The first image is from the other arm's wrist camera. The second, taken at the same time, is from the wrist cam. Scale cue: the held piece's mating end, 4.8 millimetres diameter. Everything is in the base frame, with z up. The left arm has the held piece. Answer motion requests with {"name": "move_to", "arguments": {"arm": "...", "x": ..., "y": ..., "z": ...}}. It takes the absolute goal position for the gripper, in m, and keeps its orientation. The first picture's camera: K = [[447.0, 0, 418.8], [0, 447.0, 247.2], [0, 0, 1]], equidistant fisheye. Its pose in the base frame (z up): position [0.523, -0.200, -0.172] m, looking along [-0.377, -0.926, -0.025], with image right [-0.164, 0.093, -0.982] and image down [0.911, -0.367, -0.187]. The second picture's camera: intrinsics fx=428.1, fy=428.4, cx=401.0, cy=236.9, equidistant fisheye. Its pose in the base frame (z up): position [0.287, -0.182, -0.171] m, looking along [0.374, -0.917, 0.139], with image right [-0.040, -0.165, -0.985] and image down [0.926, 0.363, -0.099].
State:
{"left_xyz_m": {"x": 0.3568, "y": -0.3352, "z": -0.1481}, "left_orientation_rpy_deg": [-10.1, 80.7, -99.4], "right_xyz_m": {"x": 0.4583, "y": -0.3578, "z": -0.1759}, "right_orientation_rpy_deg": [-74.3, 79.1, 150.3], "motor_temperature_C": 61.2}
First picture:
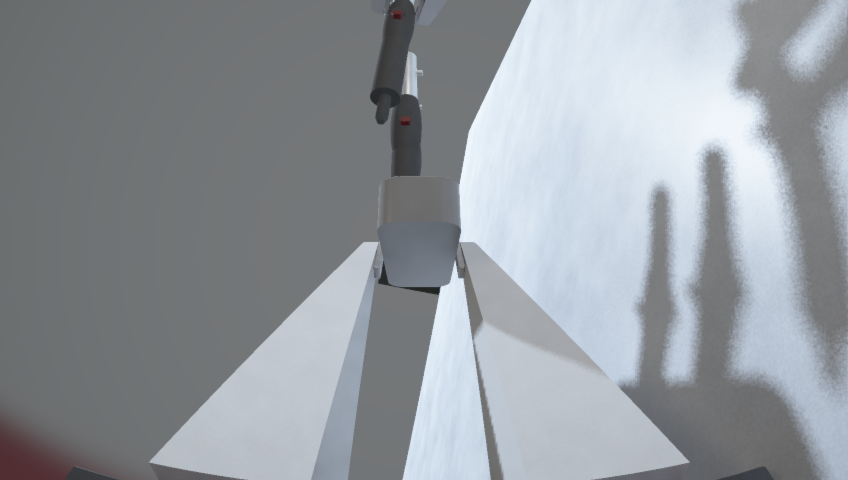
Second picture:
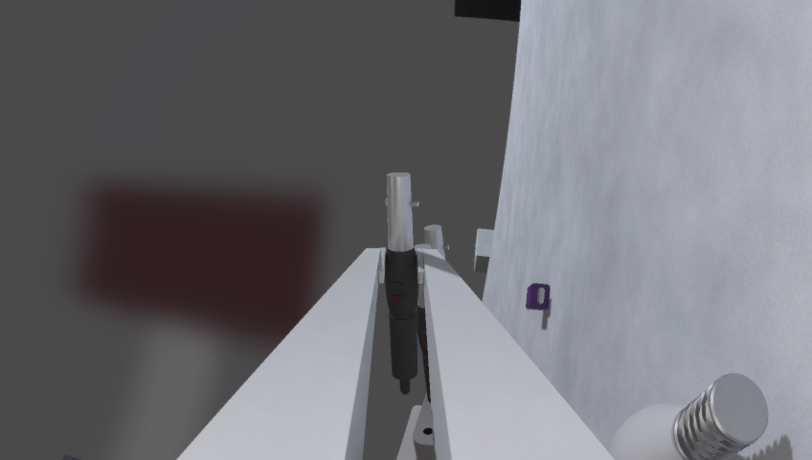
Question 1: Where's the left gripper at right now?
{"x": 0.3568, "y": -0.3352, "z": -0.1481}
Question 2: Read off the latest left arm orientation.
[-10.1, 80.7, -99.4]
